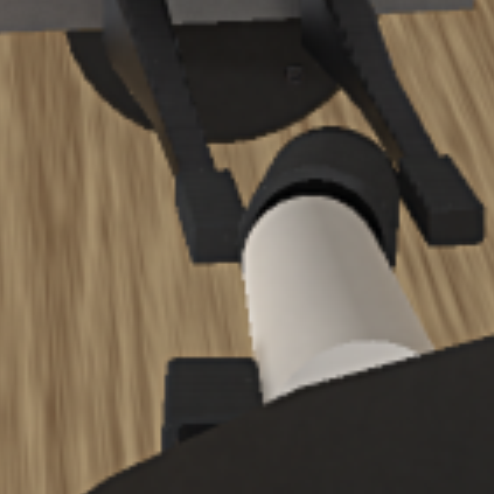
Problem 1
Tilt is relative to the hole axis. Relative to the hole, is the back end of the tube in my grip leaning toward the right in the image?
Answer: Yes
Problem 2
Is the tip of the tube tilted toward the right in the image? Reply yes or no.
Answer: no
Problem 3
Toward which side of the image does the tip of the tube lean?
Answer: Left
